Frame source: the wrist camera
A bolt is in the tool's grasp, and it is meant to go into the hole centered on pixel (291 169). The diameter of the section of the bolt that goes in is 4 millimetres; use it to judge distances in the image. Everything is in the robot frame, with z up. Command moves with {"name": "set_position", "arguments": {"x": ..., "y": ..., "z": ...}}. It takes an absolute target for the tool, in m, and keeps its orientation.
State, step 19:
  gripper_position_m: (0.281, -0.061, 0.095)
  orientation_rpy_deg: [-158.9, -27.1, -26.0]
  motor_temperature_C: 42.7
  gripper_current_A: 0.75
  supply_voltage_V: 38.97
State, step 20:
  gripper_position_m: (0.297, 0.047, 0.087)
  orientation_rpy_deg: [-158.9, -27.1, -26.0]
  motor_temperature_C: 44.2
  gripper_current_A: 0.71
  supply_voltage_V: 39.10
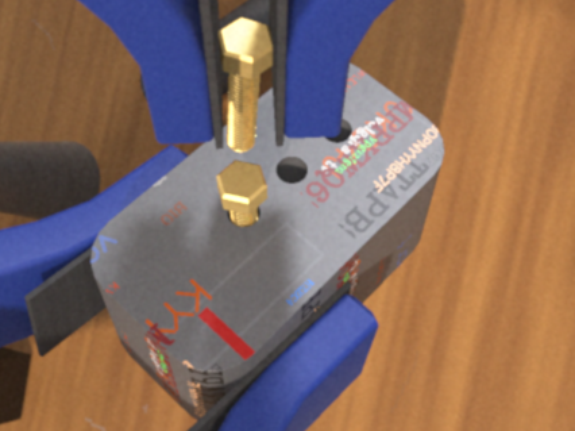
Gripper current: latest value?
0.71 A
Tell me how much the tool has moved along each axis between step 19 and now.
(0.016, 0.108, -0.008)
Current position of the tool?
(0.297, 0.047, 0.087)
